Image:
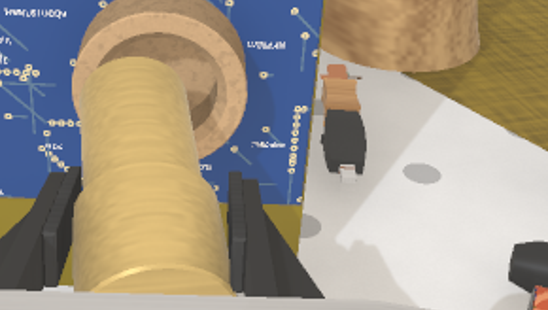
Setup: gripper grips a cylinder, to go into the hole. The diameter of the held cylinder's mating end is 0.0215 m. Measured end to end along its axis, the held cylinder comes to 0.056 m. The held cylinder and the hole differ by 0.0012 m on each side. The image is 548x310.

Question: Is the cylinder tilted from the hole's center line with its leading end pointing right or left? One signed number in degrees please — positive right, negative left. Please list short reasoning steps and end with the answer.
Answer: Leading end at (133, 100)
30 mm back along its center line: (144, 203)
If it were straight, that would be at (120, 183)
The difference has a component of 26.5 px right
At about 5.73 px/mm, that's 26.5 / 5.73 = 4.6 mm
Its tail end leans asin(4.6 / 30) = 9° that way, so its leading end points left
Answer: -9
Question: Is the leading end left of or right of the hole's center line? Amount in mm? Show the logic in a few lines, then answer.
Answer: Leading end at (133, 100), hole at (159, 94)
Gap along the axis ≈ 3.8 mm
Pushed straight in, it lands at (134, 91)
Its miss has a component of 25.0 px left
Scale that way ≈ 4.87 px/mm
Offset = 25.0 / 4.87 = 5.1 mm
Answer: Left, 5.1 mm
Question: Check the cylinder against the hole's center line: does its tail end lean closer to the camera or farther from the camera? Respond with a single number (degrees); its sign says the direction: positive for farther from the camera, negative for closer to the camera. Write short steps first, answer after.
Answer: If it were straight, the cylinder would be seen about 29° from end-on
It's seen about 38° from end-on
Its tail end leans 38 - 29 = 9° farther from the camera, so its leading end points closer to the camera
Answer: 9
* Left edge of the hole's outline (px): (101, 86)
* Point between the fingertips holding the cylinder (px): (155, 191)
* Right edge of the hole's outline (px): (216, 102)
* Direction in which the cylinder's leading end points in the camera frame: [-0.15, -0.66, 0.73]
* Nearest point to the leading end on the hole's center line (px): (158, 103)
